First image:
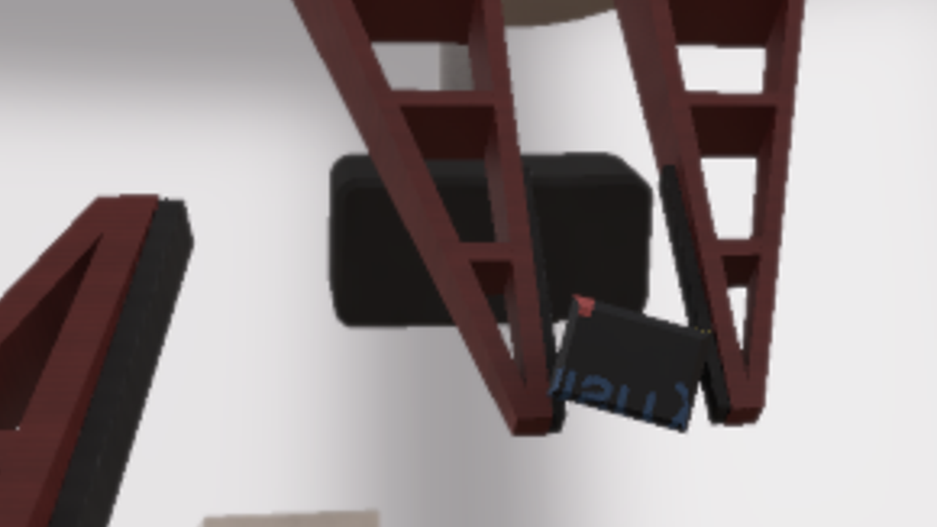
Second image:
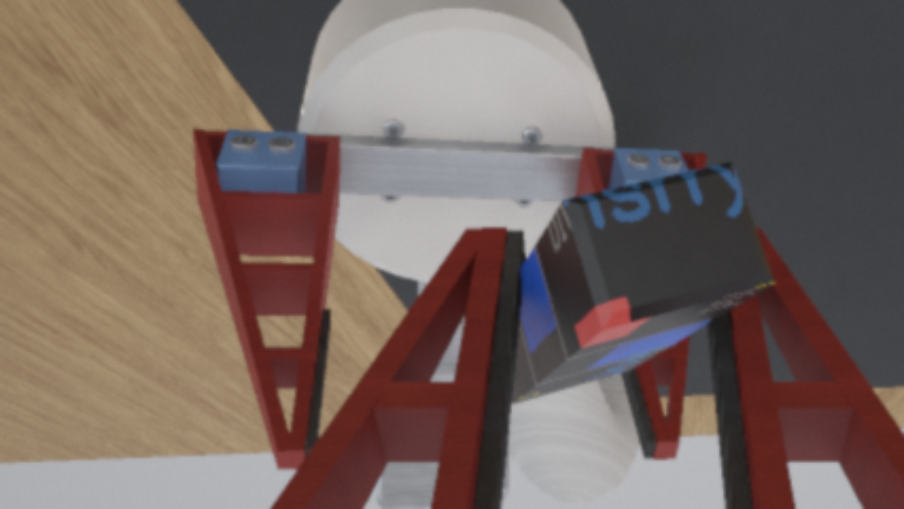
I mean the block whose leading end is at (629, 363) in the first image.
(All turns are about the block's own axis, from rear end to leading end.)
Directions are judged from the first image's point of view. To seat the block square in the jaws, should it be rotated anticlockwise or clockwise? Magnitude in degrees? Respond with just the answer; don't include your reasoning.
anticlockwise, 18°
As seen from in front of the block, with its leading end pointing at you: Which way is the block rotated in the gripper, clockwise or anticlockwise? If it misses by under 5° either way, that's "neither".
clockwise
